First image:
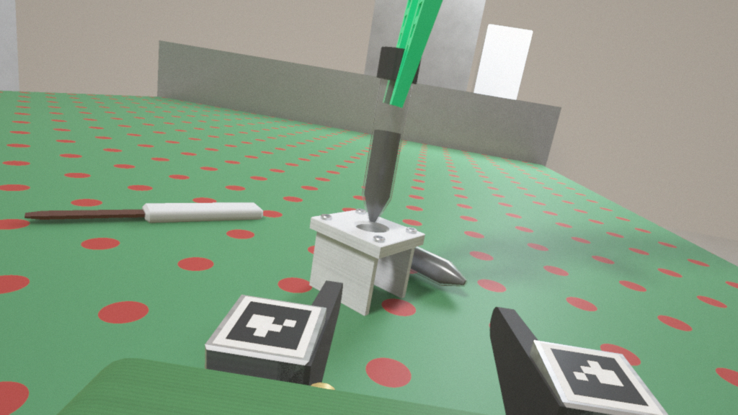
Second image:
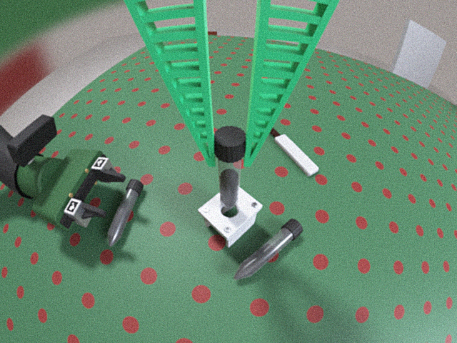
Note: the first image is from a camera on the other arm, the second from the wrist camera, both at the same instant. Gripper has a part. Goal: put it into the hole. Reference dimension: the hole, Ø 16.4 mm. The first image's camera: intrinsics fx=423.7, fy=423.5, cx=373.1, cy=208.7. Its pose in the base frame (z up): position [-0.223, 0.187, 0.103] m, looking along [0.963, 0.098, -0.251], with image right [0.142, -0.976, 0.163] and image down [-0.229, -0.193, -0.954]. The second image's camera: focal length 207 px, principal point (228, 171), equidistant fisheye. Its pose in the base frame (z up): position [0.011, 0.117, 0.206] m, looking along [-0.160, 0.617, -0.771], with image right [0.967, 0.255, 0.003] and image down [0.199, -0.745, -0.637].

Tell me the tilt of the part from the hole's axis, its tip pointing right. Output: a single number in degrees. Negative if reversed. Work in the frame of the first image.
0
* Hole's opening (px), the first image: (371, 226)
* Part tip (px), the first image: (372, 222)
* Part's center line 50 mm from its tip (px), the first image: (388, 126)
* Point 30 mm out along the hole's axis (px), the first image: (381, 170)
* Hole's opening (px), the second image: (229, 208)
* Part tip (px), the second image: (229, 207)
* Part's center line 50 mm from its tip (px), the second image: (229, 173)
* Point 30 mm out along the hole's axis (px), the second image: (229, 190)
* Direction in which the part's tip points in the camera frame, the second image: [0.00, 0.64, 0.77]
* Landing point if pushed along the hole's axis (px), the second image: (229, 208)
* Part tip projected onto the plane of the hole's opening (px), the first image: (371, 226)
